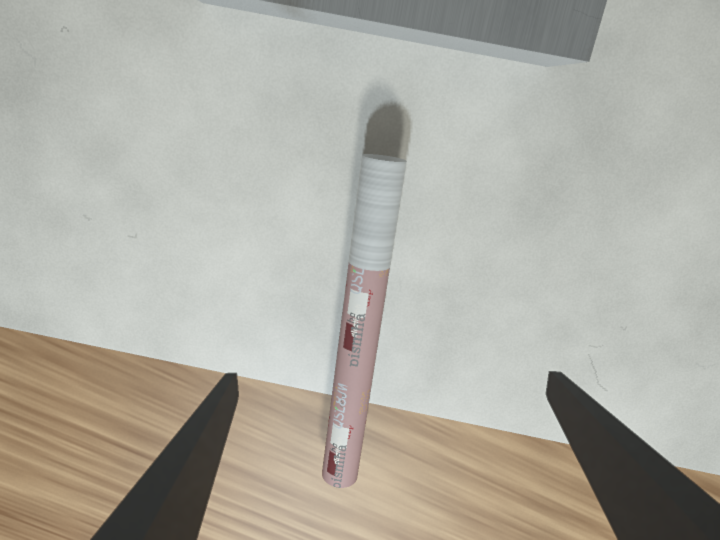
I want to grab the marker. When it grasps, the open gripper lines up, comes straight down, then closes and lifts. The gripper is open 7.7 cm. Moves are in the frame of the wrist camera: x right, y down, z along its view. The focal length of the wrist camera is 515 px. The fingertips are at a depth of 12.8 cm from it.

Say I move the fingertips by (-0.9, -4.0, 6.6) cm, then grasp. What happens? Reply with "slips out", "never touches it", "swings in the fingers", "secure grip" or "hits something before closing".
secure grip

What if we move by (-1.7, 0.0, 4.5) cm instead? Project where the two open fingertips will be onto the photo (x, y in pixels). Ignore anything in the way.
(220, 354) and (449, 353)

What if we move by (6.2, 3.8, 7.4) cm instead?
(441, 438) and (637, 437)

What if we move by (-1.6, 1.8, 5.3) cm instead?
(227, 402) and (446, 401)
